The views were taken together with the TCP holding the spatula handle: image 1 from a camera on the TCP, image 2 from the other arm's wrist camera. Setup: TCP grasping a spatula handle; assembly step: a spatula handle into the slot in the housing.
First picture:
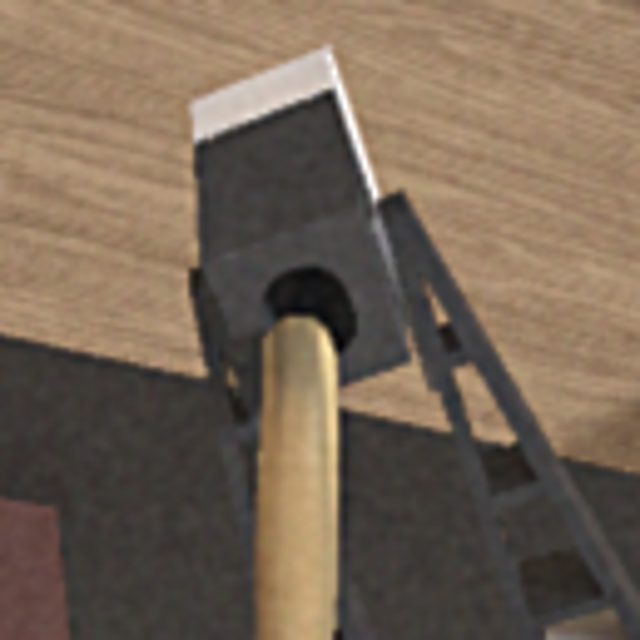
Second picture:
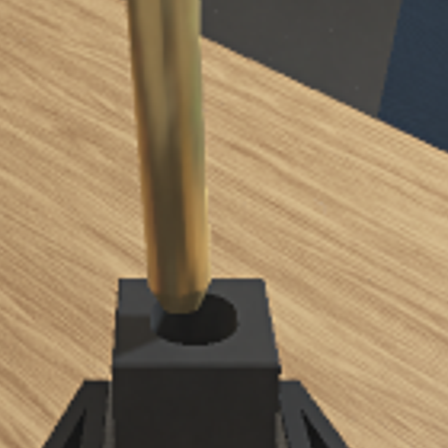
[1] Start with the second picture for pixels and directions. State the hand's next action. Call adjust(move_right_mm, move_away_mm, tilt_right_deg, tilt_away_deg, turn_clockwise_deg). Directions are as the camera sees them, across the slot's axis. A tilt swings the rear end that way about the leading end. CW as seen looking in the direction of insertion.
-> adjust(1.8, 1.2, 4, -3, -2)
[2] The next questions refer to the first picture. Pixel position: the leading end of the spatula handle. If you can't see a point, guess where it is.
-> (301, 340)
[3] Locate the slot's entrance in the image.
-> (309, 317)
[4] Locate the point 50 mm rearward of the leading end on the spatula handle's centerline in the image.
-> (295, 569)
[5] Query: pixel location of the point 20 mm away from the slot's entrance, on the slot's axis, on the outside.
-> (320, 400)
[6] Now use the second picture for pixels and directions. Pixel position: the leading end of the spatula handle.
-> (181, 302)
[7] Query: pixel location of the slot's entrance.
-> (193, 317)
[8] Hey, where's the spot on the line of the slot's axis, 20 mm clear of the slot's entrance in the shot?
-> (196, 185)
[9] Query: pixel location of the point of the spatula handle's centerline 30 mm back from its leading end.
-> (168, 84)
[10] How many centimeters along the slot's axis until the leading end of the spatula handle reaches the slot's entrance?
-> 0.30 cm
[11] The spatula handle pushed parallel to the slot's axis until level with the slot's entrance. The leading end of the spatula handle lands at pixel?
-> (181, 321)
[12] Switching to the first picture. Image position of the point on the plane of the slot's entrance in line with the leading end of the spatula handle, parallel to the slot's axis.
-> (299, 328)
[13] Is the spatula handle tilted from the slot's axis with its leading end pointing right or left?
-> Right
